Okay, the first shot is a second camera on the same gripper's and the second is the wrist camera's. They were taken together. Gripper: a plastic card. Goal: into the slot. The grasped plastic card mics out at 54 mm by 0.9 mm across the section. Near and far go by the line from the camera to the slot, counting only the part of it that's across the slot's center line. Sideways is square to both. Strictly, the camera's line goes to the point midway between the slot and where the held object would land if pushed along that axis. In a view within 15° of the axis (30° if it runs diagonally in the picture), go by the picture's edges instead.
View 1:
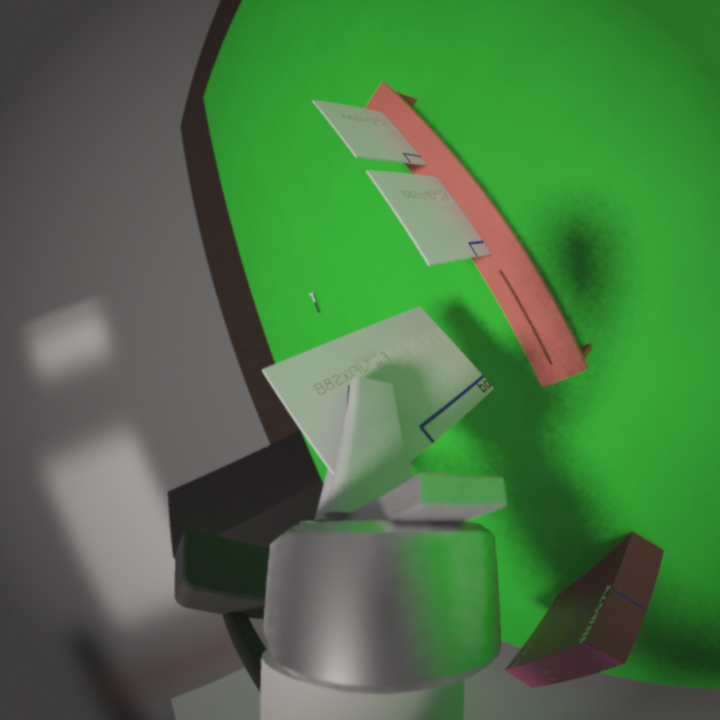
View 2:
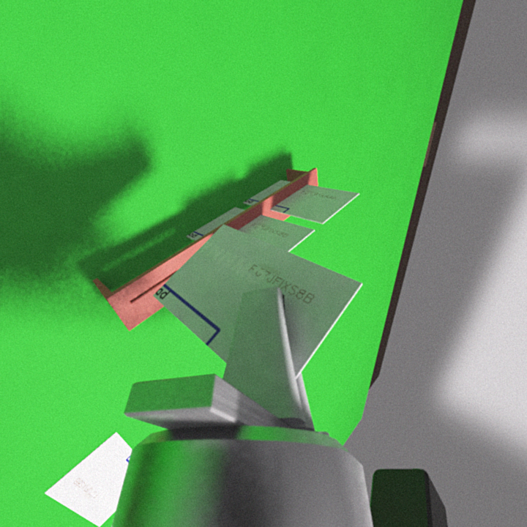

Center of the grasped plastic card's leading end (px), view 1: [456, 346]
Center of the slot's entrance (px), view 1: [526, 316]
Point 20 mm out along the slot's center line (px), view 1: [510, 326]
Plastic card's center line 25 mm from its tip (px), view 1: [424, 365]
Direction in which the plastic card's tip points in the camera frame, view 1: [0.73, -0.33, 0.60]
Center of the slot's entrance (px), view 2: [169, 277]
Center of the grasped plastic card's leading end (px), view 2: [190, 258]
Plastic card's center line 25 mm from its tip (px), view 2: [217, 275]
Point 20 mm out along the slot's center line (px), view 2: [185, 288]
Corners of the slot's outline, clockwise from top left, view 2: [131, 300], [200, 255], [201, 256], [132, 302]
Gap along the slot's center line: 32.4 mm
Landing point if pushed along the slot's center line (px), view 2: [160, 242]
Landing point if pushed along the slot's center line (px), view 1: [488, 328]

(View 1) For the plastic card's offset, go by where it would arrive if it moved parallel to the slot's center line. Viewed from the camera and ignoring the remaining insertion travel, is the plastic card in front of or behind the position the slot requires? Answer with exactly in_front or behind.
behind

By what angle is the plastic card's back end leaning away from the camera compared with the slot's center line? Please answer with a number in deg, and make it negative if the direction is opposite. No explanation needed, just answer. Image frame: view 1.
-1

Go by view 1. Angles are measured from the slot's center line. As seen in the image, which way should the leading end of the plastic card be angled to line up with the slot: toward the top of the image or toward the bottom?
bottom

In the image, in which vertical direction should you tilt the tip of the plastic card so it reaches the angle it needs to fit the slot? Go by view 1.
Down

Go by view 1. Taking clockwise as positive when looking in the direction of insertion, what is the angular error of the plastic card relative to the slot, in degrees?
-16°
